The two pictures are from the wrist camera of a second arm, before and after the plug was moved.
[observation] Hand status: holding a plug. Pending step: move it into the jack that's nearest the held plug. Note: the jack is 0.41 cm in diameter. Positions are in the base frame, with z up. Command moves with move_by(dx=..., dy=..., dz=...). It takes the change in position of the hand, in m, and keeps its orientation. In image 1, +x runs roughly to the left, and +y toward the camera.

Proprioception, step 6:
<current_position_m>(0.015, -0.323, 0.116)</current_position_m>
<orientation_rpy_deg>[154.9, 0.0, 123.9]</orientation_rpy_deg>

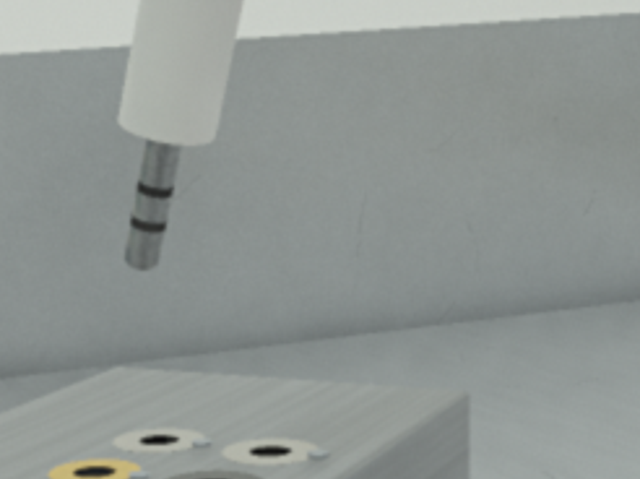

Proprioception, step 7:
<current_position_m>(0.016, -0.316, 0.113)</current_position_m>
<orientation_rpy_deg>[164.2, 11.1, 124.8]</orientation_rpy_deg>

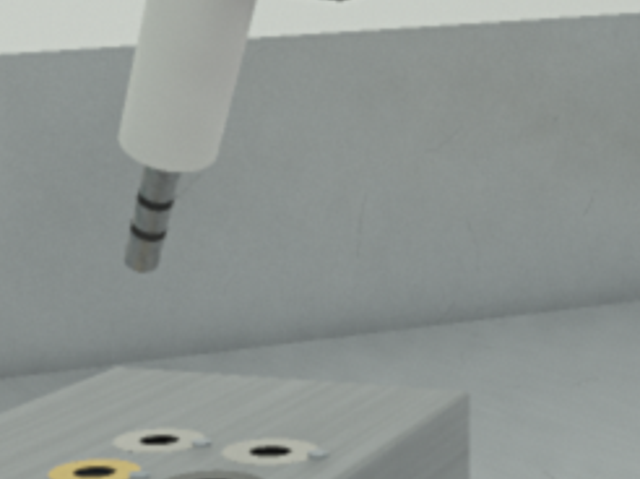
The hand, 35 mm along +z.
move_by(dx=0.000, dy=0.000, dz=0.035)
